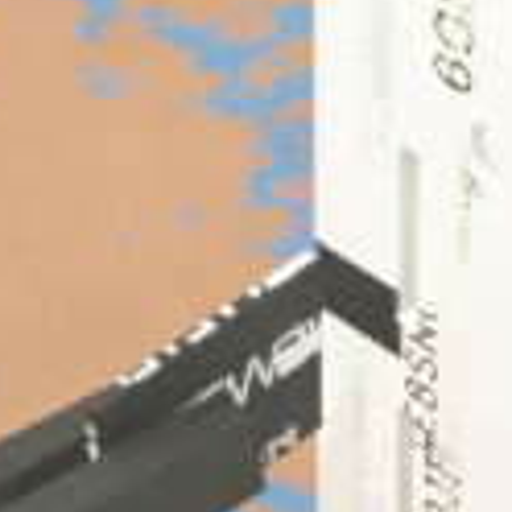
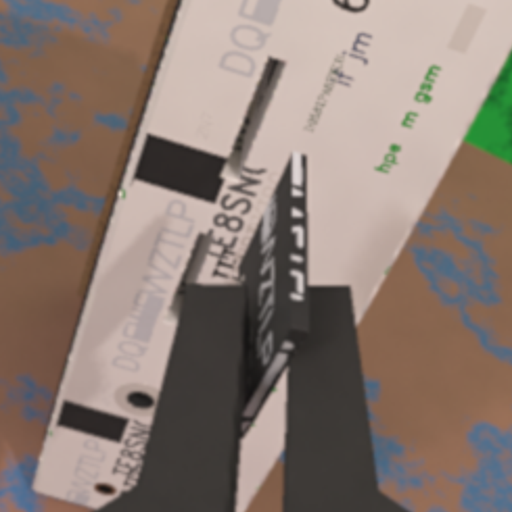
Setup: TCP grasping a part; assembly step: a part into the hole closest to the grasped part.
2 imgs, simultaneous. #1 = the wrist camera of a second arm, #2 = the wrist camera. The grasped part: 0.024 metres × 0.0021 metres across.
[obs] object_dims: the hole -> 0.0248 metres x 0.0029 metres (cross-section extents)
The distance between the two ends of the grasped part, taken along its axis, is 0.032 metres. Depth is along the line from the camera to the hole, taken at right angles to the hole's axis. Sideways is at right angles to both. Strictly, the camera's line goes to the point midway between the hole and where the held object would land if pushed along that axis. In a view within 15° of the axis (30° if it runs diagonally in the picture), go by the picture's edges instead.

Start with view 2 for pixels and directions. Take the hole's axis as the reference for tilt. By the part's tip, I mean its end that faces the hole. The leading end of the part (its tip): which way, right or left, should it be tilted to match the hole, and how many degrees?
Right, 2.5°
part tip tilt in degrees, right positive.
-2.5
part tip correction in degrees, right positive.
2.5
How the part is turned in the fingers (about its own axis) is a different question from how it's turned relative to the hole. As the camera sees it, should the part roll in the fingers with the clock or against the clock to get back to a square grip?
against the clock
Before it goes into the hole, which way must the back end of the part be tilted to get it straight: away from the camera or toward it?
The back end must be tilted 2.1° toward the camera.
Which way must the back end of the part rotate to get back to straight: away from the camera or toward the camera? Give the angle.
Toward the camera, 2.1°
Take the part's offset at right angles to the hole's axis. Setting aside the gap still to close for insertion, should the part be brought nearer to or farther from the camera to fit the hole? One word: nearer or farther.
nearer
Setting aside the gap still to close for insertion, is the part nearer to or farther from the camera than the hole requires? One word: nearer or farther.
farther
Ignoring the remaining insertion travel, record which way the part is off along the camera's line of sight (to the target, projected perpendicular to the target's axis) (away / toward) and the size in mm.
Away, 2.2 mm
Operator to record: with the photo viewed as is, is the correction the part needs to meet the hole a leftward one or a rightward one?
Leftward
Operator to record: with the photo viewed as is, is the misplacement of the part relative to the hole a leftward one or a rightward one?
Rightward
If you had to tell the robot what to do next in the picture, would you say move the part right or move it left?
I'd say move it left.
